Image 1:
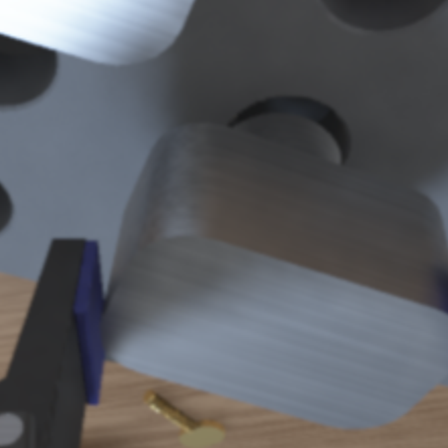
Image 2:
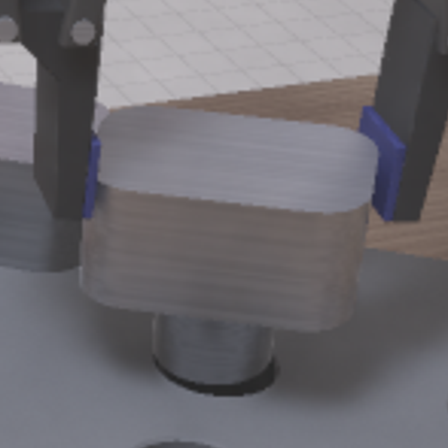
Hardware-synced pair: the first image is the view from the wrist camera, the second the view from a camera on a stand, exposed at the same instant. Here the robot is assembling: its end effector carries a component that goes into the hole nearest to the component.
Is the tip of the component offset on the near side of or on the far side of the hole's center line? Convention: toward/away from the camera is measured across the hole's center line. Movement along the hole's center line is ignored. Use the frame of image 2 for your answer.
near side
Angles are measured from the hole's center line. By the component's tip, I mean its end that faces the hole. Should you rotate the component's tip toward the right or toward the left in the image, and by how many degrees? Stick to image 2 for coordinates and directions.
Toward the left, 3°
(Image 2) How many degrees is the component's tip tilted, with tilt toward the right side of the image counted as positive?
3°
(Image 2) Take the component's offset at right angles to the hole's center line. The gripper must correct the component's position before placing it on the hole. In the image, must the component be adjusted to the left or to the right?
To the right
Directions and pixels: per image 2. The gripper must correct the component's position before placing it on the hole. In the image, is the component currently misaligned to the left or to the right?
To the left
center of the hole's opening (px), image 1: (285, 146)
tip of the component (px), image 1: (278, 158)
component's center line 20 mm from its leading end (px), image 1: (277, 225)
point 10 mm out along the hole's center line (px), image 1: (288, 178)
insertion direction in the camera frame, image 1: [0.05, -0.64, 0.77]
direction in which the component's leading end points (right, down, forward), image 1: [0.10, -0.63, 0.77]
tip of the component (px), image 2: (211, 353)
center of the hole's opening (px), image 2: (216, 362)
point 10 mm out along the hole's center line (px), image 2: (223, 323)
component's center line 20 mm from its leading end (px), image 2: (220, 273)
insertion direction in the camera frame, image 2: [-0.06, 0.76, 0.65]
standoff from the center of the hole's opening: 2.8 mm
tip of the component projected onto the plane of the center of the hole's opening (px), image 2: (209, 364)
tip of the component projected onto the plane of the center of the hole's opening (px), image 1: (277, 149)
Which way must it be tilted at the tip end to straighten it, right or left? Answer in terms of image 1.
left
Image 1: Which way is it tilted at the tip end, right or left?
right
